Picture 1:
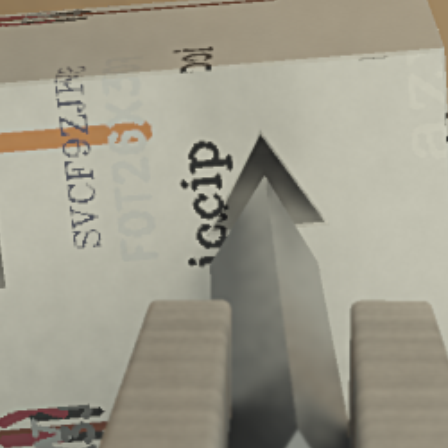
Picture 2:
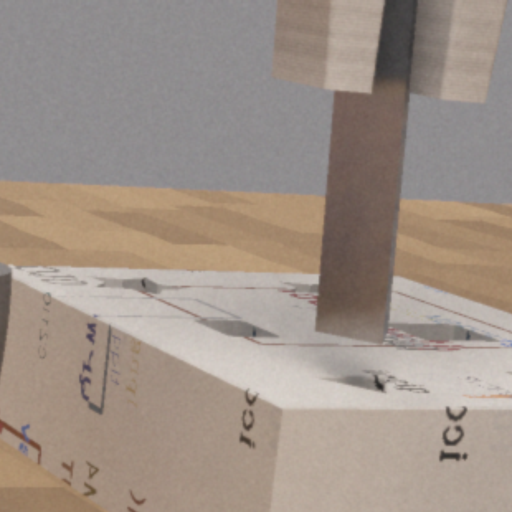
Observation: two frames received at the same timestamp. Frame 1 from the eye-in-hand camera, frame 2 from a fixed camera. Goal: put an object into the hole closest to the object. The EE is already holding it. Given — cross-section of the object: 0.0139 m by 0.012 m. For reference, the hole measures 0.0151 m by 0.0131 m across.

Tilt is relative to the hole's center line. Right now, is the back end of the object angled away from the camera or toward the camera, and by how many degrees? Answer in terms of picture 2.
Toward the camera, 2 degrees
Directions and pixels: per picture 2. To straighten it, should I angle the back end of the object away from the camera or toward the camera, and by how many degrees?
Away from the camera, 2 degrees
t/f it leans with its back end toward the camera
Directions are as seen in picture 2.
true
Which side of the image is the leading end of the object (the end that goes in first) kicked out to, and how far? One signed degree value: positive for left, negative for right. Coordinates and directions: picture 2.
-3°
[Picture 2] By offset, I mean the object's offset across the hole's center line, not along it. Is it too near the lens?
No
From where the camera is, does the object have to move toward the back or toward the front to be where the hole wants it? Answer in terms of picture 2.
front
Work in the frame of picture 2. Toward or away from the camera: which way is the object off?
Away from the camera
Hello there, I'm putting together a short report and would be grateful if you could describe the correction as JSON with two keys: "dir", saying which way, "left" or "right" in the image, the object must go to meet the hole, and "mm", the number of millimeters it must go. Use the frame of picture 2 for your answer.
{"dir": "right", "mm": 1}
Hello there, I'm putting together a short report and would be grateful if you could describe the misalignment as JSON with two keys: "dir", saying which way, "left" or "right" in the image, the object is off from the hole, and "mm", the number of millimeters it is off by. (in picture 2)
{"dir": "left", "mm": 1}
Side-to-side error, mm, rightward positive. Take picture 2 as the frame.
-1 mm
